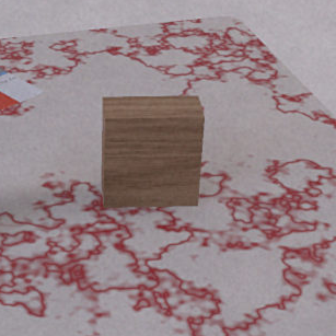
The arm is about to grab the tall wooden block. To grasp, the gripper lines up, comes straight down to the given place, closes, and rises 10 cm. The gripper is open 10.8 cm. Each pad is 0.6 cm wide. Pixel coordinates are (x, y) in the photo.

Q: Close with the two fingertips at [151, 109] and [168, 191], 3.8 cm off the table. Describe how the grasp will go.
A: It's held firmly, and lifts cleanly.
